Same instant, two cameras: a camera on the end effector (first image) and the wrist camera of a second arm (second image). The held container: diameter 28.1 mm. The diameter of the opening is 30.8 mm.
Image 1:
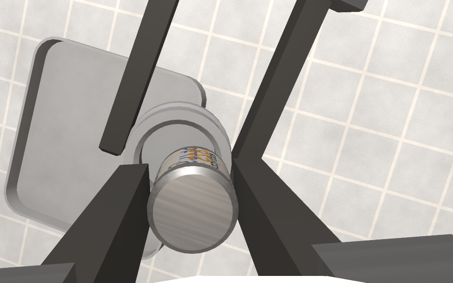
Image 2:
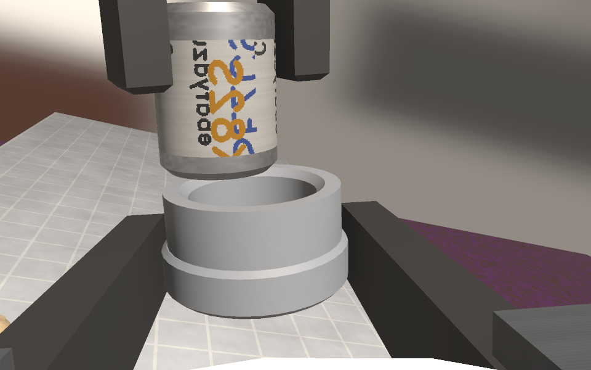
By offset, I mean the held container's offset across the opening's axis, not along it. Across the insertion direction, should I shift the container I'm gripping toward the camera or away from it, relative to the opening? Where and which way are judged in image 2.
I should shift it toward the camera.
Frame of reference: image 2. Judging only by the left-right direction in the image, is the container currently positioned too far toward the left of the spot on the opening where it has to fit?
Yes
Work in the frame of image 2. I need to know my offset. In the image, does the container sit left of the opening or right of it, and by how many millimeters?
Left of it, 8 mm
